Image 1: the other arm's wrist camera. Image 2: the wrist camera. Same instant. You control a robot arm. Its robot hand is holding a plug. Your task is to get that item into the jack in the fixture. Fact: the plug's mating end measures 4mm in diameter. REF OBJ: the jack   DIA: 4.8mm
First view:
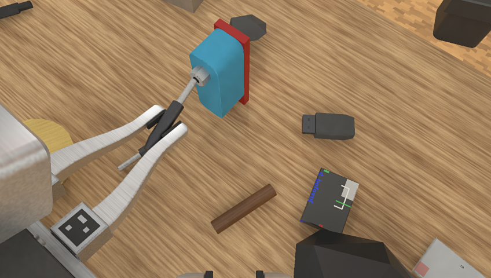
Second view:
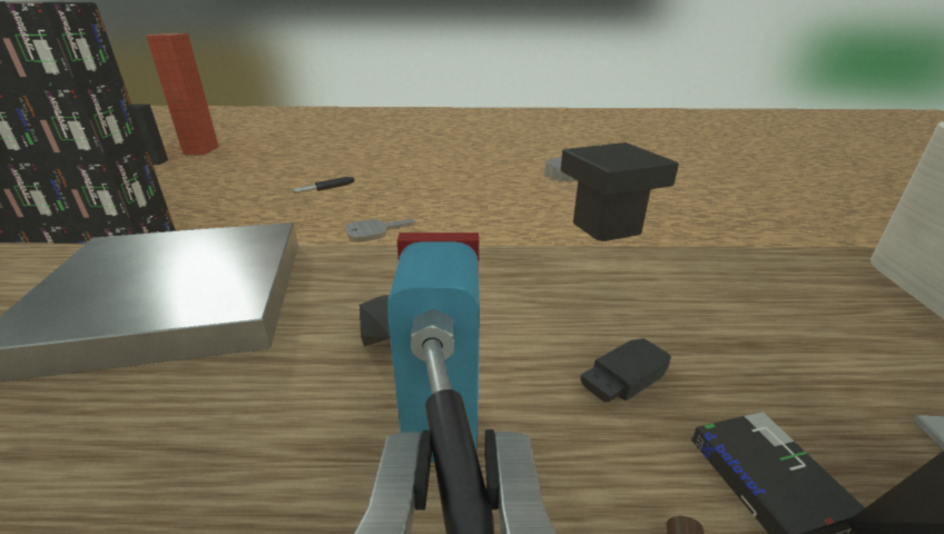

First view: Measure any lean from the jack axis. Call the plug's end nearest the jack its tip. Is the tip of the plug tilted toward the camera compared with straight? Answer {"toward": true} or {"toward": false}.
{"toward": false}
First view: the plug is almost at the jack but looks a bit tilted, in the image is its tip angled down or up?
its tip is angled up.
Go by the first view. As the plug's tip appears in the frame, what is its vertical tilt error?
Tip tilted up
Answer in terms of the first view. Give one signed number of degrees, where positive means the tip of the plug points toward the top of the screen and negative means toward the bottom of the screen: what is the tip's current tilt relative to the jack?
10
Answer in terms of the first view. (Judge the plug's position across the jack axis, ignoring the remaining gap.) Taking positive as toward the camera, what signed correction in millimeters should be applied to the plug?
-1.0 mm
